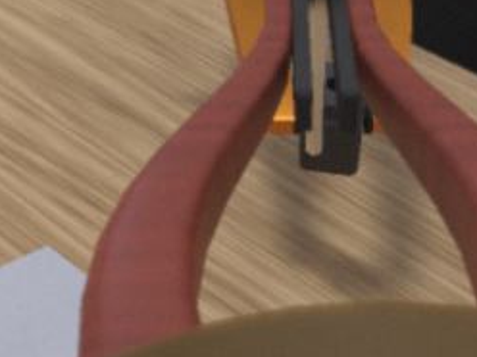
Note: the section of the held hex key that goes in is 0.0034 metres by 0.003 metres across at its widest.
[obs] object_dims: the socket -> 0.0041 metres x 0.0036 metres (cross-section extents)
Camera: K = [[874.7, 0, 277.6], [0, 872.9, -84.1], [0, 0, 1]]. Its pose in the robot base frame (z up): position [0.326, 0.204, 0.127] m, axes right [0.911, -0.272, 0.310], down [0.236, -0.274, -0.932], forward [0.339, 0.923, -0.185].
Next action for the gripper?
Swing the held hex key's rear end 8° away from the camera, pivoting on its leading end. Move the held hex key 3.5 mm right and 16.0 mm away from the camera. Then push it straight in.

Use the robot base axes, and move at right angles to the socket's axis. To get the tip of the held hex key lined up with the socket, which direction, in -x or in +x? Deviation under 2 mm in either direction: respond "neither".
+x

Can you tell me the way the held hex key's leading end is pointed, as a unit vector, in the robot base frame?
[0.43, 0.54, -0.72]

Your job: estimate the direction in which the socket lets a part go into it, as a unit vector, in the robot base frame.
[0.40, 0.43, -0.81]

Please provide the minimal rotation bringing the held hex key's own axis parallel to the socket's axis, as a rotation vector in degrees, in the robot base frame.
[-7, 3, -2]

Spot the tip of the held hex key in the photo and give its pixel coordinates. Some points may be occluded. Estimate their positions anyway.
[314, 148]

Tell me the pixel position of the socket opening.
[335, 83]

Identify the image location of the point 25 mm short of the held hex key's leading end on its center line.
[315, 88]

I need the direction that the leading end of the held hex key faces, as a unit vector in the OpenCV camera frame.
[0.02, 0.63, 0.78]

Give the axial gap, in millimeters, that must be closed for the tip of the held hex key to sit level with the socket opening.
0.4 mm

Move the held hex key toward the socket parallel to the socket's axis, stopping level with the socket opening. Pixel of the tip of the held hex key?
[314, 149]

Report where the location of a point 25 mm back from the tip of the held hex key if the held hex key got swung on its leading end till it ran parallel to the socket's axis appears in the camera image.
[317, 70]
